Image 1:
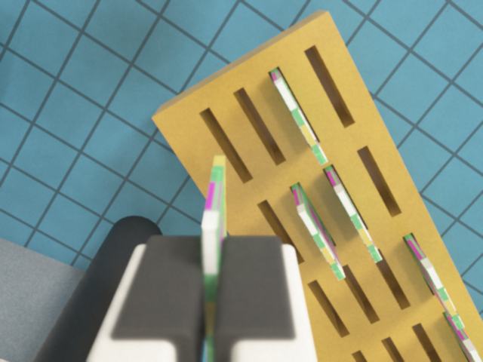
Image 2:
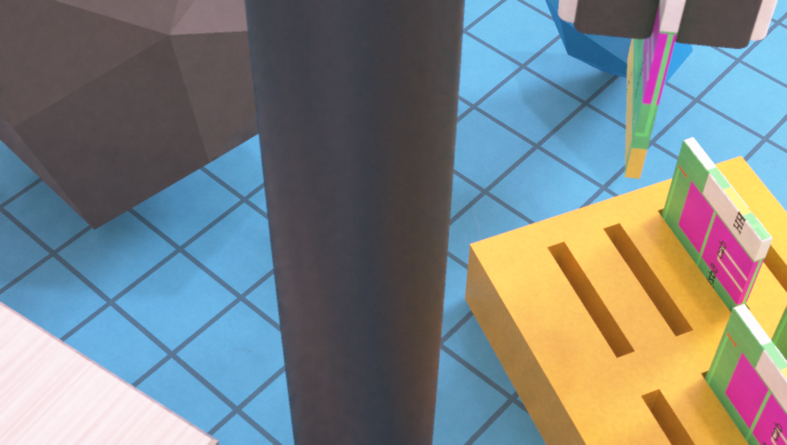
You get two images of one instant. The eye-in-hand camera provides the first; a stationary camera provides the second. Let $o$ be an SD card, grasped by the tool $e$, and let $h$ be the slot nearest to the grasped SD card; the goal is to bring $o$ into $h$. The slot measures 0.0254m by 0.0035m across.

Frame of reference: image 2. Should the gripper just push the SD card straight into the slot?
Not yet. Roll the SD card 31° counterclockwise, as seen from its back end. Then slide it straight in.
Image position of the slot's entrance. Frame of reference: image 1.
(226, 146)
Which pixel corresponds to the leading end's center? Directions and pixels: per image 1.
(220, 210)
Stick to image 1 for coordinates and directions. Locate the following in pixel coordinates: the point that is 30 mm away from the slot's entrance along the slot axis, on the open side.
(222, 183)
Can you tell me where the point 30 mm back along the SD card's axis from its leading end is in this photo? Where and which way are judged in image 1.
(212, 292)
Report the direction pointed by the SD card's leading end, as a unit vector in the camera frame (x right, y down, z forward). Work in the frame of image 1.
[0.00, -0.36, 0.93]
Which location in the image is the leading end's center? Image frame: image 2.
(633, 117)
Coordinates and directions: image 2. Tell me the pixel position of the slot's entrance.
(589, 297)
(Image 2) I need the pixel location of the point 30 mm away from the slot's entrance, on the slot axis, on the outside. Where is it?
(616, 183)
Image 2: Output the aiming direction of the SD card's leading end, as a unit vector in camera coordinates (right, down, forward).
[-0.01, 0.63, 0.77]
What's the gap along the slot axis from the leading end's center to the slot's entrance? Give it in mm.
44.7 mm
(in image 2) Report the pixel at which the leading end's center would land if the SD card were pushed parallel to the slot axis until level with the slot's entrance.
(590, 299)
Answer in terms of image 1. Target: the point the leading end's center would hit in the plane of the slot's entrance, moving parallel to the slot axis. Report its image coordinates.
(227, 147)
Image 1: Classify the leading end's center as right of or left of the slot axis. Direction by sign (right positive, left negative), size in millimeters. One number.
0.2
